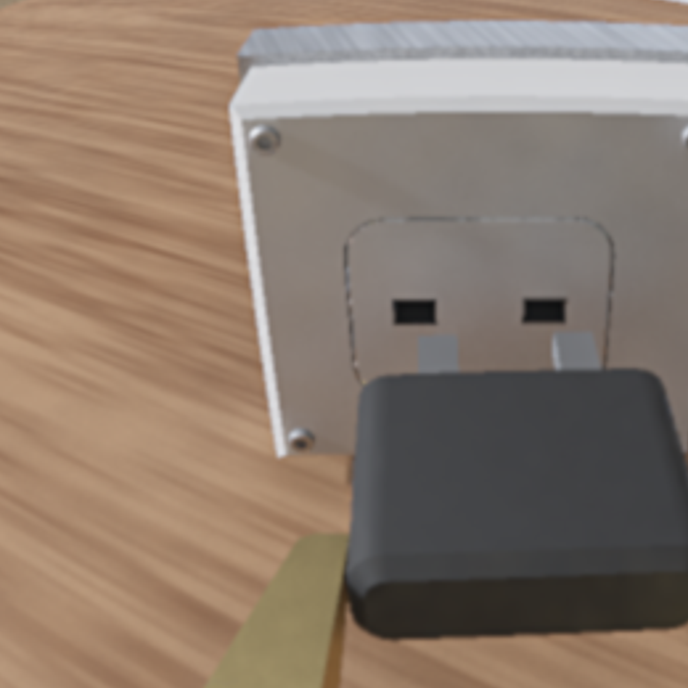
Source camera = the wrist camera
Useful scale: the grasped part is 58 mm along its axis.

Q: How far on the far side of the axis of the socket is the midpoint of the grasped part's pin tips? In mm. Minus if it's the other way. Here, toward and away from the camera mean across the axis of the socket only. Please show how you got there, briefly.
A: Tip at [505, 341], socket at [479, 311]
Gap along the axis ≈ 8.8 mm
Pushed straight in, it lands at [503, 314]
Its miss has a component of 3.7 px away from the camera
Scale that way ≈ 5.03 px/mm
Offset = 3.7 / 5.03 = 0.7 mm
=> 0.7
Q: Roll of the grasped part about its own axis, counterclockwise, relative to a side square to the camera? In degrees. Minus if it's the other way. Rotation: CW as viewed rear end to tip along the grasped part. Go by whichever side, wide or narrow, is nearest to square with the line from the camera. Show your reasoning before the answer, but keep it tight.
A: Across its tip, its midline runs from [418, 344] to [591, 340]
Square to the camera, that would run from [419, 351] to [591, 333]
So it's rolled about 6° clockwise
=> -6
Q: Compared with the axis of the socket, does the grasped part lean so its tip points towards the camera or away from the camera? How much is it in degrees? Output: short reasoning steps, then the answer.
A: Tip at [505, 341]
50 mm back along its center line: [528, 561]
If it were straight, that would be at [515, 553]
The difference has a component of 8.6 px away from the camera
At about 5.64 px/mm, that's 8.6 / 5.64 = 1.5 mm
Its rear end leans asin(1.5 / 50) = 2° that way, so its tip points towards the camera
=> Towards, 2°
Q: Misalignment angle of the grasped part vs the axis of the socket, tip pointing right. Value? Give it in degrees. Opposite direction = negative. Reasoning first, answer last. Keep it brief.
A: Tip at [505, 341]
50 mm back along its center line: [528, 561]
If it were straight, that would be at [515, 553]
The difference has a component of 13.5 px right
At about 7.82 px/mm, that's 13.5 / 7.82 = 1.7 mm
Its rear end leans asin(1.7 / 50) = 2° that way, so its tip points left
=> -2
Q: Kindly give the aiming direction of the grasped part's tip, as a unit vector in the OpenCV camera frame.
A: [-0.05, -0.70, 0.71]
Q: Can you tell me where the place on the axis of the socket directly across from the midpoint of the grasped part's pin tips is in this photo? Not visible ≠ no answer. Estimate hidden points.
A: [479, 338]
